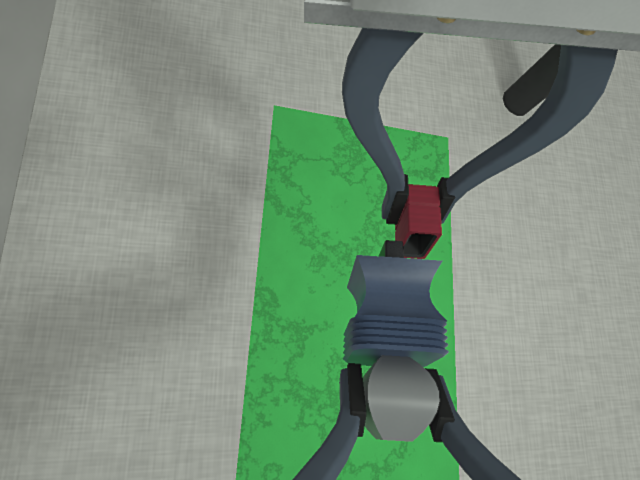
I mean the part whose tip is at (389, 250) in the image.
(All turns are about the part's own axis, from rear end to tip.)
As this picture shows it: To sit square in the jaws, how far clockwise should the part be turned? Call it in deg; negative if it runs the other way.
0

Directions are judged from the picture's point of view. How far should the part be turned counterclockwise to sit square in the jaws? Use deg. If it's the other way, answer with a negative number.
0
